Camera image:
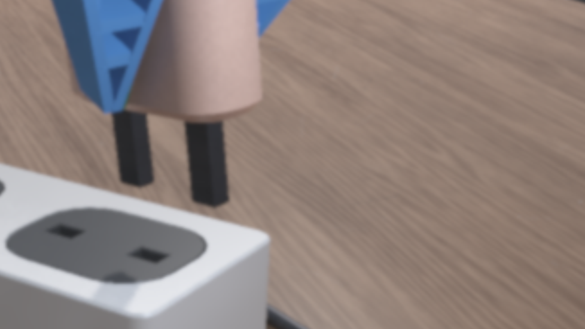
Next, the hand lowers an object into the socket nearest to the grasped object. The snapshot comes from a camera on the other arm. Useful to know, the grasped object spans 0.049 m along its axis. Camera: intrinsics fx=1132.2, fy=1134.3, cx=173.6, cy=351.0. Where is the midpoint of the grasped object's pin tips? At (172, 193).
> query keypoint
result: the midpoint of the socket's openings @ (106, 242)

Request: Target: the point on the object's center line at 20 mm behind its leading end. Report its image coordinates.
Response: (162, 92)

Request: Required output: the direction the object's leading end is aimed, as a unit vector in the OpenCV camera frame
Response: [0.10, 0.89, 0.44]

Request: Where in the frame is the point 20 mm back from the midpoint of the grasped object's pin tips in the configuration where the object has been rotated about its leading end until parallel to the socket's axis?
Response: (173, 92)

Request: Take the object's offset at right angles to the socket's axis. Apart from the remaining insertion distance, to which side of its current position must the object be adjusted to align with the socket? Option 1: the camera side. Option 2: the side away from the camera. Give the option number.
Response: 2

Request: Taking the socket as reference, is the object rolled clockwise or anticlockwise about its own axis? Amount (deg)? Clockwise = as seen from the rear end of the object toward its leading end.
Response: 14 deg clockwise

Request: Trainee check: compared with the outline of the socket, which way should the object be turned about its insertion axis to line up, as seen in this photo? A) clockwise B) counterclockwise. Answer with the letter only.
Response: B

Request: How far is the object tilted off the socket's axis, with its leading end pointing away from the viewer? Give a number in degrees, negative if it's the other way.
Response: -3

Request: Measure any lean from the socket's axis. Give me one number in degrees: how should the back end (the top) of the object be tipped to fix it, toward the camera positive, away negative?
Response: +3°

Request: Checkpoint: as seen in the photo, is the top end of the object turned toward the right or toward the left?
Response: left

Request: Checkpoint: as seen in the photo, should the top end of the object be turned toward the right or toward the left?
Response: right

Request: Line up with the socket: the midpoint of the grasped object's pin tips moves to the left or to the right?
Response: Left

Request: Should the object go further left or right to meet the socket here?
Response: left
